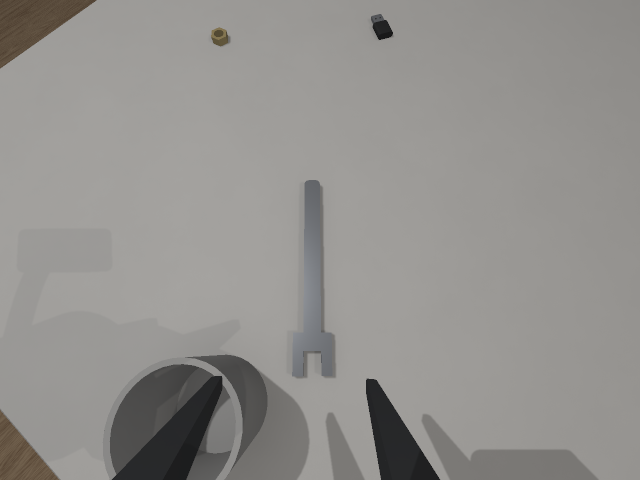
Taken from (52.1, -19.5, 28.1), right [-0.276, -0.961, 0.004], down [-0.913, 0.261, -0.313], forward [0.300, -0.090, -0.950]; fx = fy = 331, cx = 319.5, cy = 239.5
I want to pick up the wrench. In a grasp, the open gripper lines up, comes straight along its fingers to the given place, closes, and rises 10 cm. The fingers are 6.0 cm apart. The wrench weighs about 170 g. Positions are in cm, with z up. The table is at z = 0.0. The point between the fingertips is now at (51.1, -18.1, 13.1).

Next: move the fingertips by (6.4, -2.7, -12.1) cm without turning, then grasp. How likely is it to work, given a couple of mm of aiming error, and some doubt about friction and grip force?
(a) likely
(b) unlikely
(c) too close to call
c
